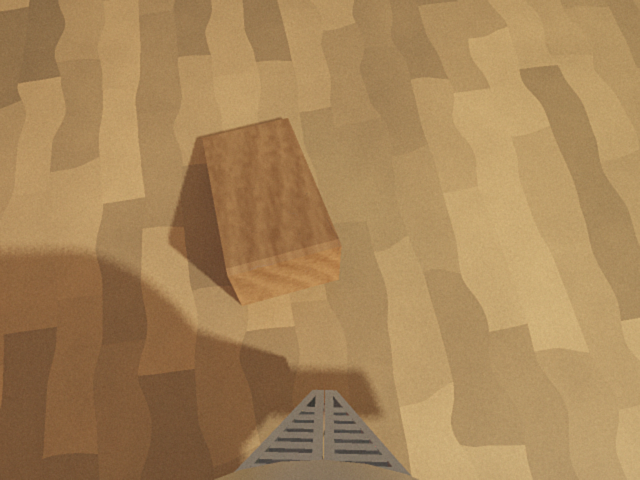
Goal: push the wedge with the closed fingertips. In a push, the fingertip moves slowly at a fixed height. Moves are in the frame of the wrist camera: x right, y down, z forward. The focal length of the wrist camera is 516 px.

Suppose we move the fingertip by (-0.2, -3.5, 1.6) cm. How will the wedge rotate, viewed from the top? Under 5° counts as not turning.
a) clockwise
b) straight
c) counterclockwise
c

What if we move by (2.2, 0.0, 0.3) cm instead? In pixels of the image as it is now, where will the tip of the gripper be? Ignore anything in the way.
(415, 397)

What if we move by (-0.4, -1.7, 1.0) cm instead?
(308, 322)

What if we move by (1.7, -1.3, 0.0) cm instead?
(398, 345)
